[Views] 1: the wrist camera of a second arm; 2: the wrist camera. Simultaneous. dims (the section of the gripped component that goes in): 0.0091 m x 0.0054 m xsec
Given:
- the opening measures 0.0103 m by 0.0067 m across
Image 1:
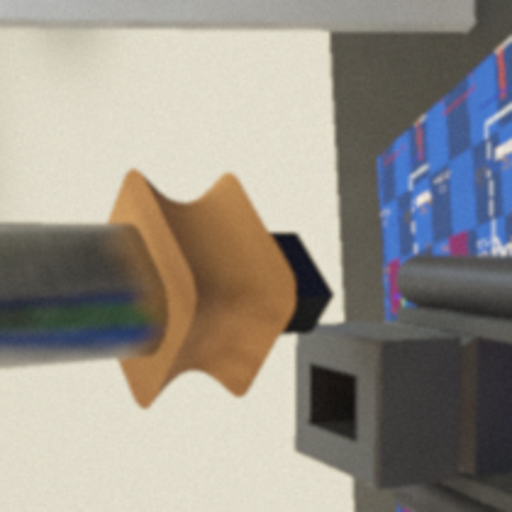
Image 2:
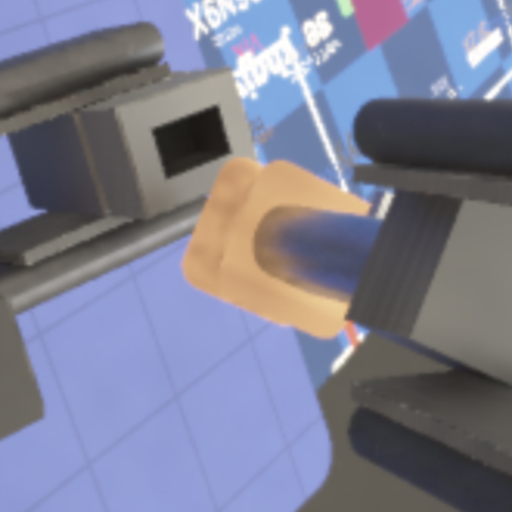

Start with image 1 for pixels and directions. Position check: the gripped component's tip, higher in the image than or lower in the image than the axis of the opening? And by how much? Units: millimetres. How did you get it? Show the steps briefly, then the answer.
Tip at [306, 281], opening at [332, 401]
Gap along the axis ≈ 3.3 mm
Pushed straight in, it lands at [335, 281]
Its miss has a component of 119.4 px toward the top of the picture
Scale that way ≈ 9.69 px/mm
Offset = 119.4 / 9.69 = 12.3 mm
Answer: Higher, 12.3 mm
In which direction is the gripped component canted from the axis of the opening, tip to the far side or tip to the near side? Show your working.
Tip at [306, 281]
20 mm back along its center line: [122, 289]
If it were straight, that would be at [112, 284]
The difference has a component of 8.4 px to the near side
At about 3.3 px/mm, that's 8.4 / 3.3 = 2.5 mm
Its rear end leans asin(2.5 / 20) = 7° that way, so its tip points to the far side
Answer: Far side
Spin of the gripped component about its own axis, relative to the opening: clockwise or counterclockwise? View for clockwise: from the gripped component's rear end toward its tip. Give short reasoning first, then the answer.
Across its tip, its midline runs from [289, 252] to [324, 312]
Matched to the opening, that would run from [283, 279] to [331, 283]
So it's rolled about 43° clockwise
Answer: Clockwise
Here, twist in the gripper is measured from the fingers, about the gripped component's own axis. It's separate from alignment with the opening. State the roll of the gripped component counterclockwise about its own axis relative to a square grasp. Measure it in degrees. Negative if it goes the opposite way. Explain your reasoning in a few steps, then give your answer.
Across its tip, its midline runs from [289, 252] to [324, 312]
Square in the fingers, that would run from [284, 267] to [330, 297]
So it's rolled about 25° clockwise
Answer: -25
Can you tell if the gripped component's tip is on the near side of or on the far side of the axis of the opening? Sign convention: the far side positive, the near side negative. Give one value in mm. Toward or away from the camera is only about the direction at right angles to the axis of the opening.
-1.8
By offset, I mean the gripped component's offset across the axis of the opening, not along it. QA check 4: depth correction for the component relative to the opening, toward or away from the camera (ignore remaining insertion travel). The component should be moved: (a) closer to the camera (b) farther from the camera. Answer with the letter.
b
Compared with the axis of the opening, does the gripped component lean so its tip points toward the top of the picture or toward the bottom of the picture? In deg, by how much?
Up, 2°
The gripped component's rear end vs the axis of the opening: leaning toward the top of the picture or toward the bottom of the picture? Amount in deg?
Down, 2°
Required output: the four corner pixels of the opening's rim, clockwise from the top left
[309, 362], [357, 375], [356, 442], [308, 424]
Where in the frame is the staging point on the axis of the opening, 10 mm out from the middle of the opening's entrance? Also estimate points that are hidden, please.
[243, 408]
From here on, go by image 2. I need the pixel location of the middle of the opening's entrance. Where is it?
[192, 141]
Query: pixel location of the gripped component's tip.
[231, 235]
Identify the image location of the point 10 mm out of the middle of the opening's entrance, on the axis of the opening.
[236, 141]
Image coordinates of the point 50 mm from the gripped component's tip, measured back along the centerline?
[472, 285]
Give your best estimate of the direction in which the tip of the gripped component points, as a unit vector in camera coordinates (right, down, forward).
[-0.48, -0.04, 0.88]
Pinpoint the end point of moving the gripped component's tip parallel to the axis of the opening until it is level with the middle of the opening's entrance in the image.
[217, 234]
